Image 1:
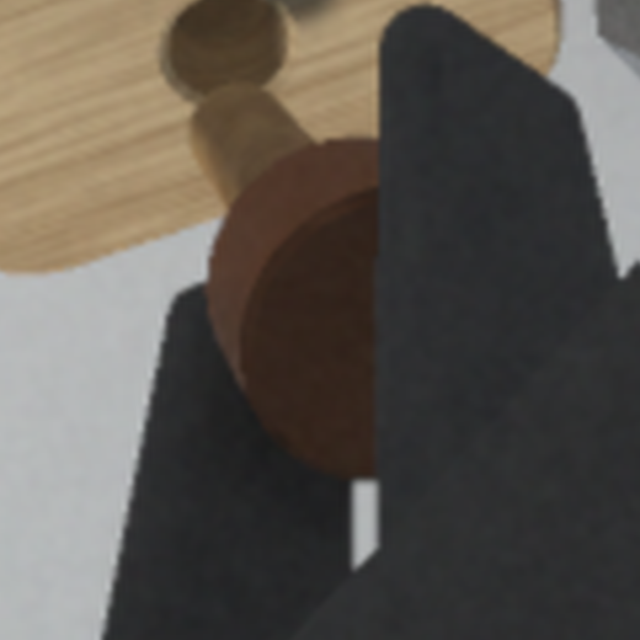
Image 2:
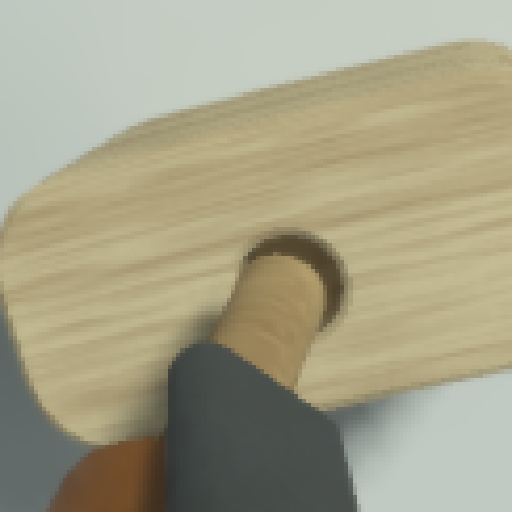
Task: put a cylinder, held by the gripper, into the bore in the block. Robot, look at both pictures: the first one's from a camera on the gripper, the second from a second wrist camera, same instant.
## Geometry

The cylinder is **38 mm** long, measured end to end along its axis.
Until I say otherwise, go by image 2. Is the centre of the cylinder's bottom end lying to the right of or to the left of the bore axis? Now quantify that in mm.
0.3 mm right
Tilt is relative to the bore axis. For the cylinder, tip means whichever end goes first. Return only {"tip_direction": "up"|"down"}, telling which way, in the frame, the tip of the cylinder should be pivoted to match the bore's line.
{"tip_direction": "down"}
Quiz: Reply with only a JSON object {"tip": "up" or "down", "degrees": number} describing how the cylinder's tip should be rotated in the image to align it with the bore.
{"tip": "down", "degrees": 15}
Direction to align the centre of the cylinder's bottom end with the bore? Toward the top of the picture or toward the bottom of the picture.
down
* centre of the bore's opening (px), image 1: [229, 49]
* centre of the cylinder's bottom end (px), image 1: [238, 132]
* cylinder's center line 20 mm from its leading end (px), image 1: [306, 222]
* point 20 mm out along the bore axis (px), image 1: [262, 206]
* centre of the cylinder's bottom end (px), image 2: [281, 295]
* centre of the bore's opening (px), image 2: [288, 290]
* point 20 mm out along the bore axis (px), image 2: [256, 359]
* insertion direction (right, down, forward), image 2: [0.17, -0.37, 0.91]
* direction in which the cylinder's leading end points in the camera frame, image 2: [0.26, -0.59, 0.76]
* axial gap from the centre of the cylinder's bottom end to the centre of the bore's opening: 8.5 mm
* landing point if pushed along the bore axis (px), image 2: [292, 270]
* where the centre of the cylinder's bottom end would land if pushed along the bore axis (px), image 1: [225, 70]
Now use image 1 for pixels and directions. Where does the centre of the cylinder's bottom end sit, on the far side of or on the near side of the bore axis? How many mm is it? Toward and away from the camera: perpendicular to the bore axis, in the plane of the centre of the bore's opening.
1.5 mm to the far side
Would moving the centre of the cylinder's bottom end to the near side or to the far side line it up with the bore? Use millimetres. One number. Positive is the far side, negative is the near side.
-1.5
